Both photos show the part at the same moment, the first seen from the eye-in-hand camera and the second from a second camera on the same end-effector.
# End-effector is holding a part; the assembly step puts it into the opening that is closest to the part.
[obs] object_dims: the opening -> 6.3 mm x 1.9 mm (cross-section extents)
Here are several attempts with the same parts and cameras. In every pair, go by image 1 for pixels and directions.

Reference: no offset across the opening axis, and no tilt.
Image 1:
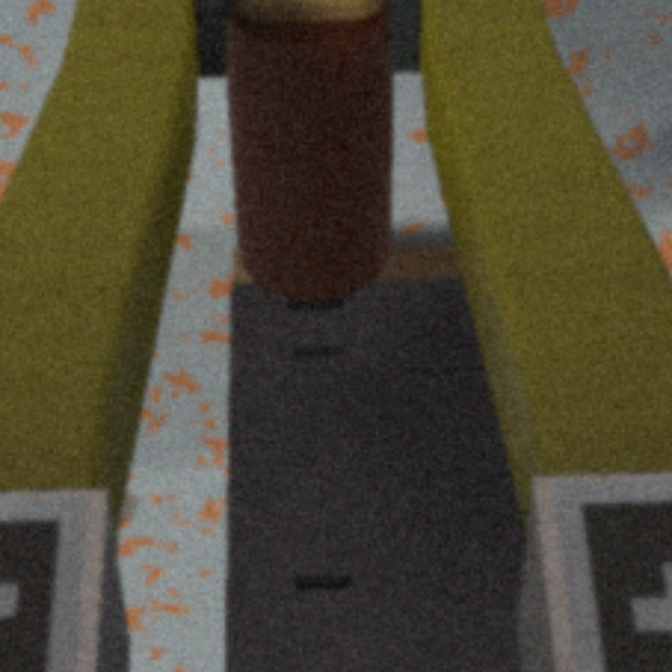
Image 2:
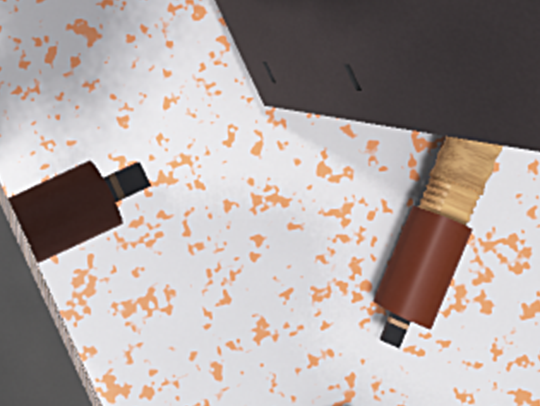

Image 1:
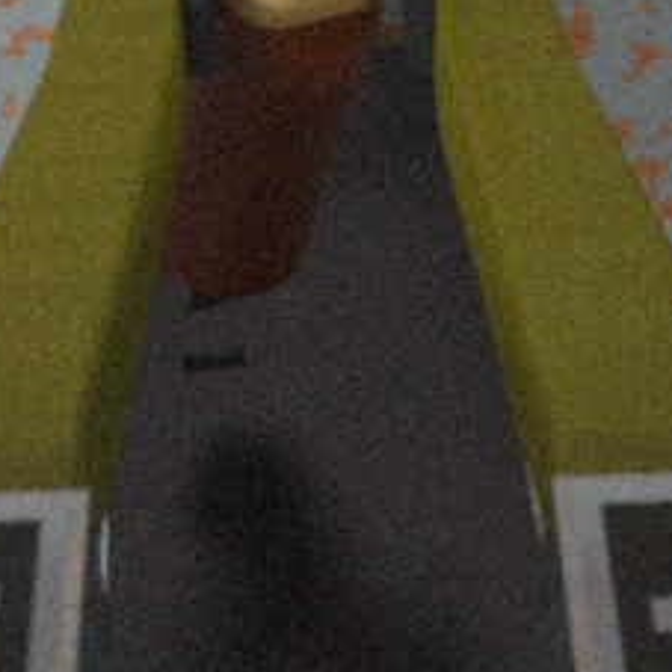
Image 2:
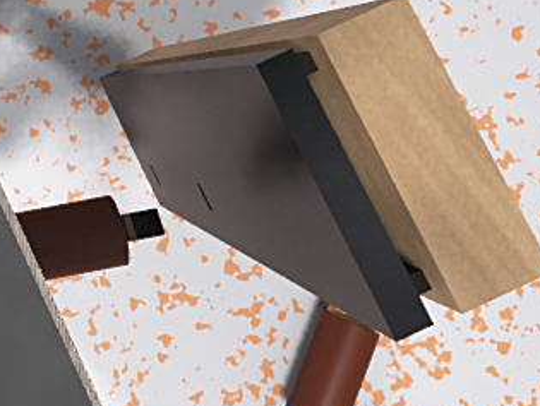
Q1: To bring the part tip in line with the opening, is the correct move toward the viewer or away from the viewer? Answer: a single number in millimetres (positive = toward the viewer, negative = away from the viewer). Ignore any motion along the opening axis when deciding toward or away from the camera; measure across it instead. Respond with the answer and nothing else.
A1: -1.6
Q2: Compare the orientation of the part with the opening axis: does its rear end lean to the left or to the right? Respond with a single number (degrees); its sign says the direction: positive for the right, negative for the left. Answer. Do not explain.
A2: 14
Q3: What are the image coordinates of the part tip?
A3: (206, 302)
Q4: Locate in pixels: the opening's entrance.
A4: (214, 361)

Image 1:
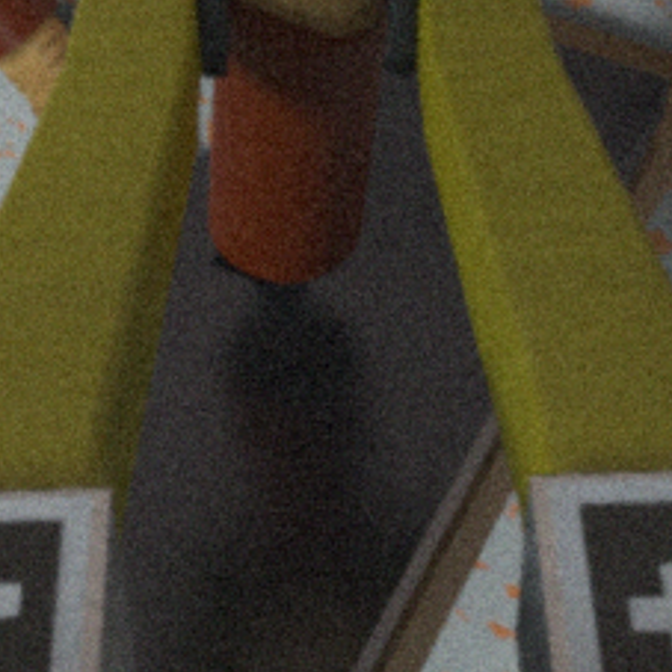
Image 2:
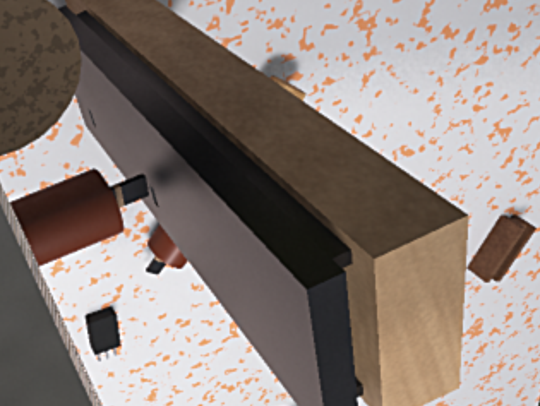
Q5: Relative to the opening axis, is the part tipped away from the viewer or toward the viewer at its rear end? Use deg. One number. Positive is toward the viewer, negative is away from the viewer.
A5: 5
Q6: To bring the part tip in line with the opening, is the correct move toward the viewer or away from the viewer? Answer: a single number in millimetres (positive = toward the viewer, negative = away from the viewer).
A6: -2.4
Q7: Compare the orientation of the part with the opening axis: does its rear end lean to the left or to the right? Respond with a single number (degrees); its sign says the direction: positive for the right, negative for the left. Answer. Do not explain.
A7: 4
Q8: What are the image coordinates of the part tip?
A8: (280, 278)
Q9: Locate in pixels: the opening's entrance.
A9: (241, 268)

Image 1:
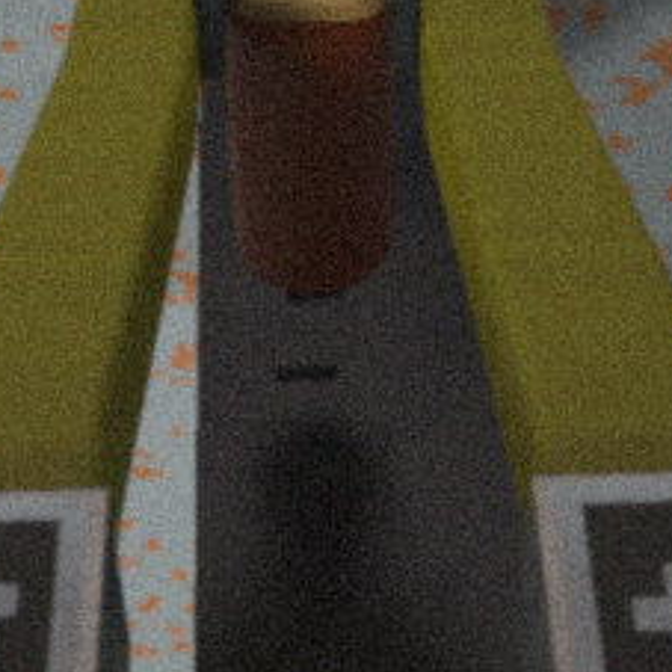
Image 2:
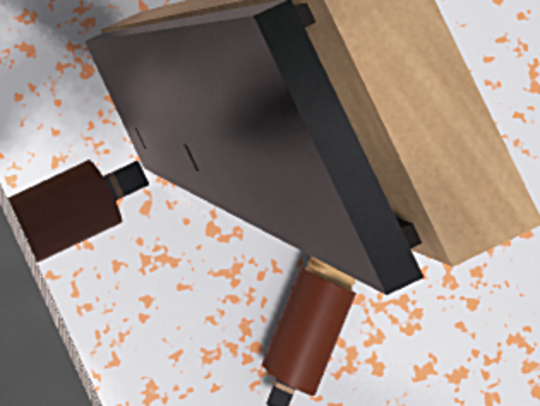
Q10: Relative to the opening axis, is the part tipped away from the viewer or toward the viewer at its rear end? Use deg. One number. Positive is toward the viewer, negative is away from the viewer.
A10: 1
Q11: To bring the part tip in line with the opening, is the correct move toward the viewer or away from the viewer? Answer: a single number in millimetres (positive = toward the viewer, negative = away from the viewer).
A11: 1.4
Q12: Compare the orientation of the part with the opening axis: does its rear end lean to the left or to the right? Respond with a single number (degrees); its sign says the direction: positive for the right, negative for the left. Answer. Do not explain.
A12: 0
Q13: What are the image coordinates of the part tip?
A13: (315, 296)
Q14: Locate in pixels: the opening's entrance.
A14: (307, 372)
